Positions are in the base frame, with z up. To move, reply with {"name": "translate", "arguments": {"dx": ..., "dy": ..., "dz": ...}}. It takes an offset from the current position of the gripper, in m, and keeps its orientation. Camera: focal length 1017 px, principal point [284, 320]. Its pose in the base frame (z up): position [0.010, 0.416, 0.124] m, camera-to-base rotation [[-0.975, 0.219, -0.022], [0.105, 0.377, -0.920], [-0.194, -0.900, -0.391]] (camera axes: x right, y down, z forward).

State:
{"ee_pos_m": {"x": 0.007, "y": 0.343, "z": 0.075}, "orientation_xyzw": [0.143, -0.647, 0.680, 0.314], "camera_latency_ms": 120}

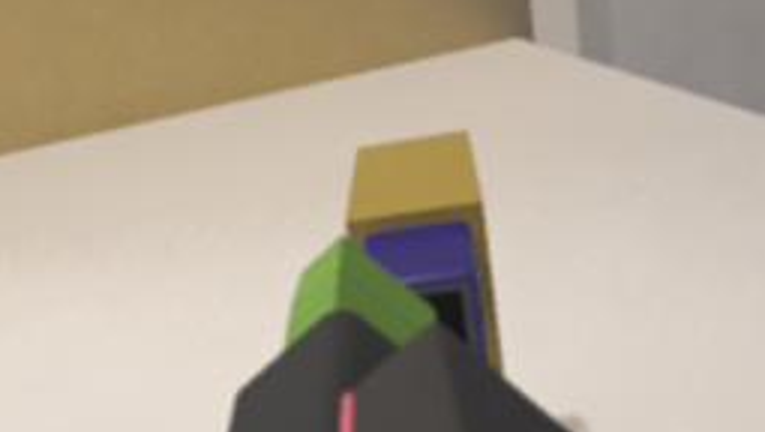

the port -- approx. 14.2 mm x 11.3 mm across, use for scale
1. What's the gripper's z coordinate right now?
0.075
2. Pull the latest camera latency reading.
120 ms
